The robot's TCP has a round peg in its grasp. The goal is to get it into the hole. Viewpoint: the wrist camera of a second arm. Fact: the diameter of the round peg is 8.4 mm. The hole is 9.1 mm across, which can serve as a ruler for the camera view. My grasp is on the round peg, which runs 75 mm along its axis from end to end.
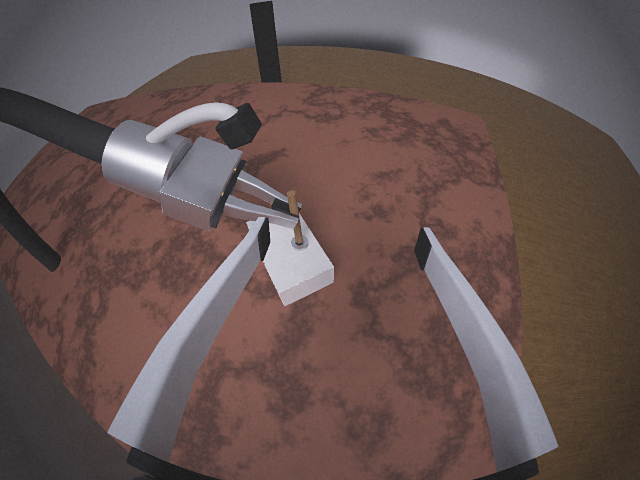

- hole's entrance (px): (299, 241)
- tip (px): (299, 240)
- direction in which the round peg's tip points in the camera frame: [0.04, 0.58, 0.82]
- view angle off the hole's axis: 35°
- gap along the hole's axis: 3.1 mm
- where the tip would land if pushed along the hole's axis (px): (299, 241)
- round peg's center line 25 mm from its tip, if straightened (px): (296, 226)
